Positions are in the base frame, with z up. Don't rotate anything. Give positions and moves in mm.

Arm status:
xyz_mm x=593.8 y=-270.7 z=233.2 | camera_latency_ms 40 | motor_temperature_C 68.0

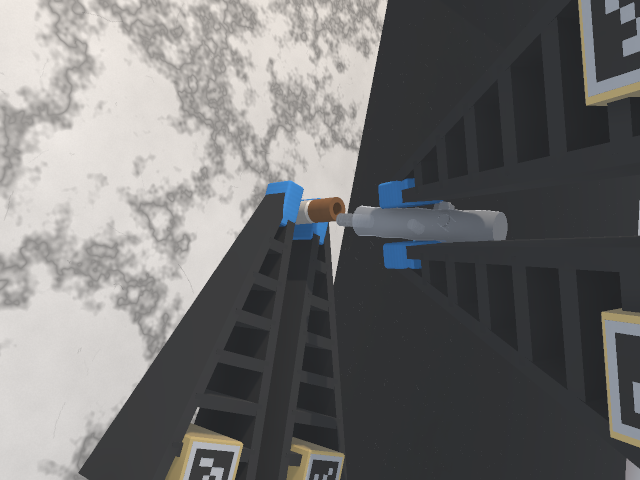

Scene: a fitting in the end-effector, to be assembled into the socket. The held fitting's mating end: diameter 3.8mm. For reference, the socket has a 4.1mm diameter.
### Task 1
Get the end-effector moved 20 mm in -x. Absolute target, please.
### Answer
x=573.8 y=-270.7 z=233.2
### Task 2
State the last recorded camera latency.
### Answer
40 ms
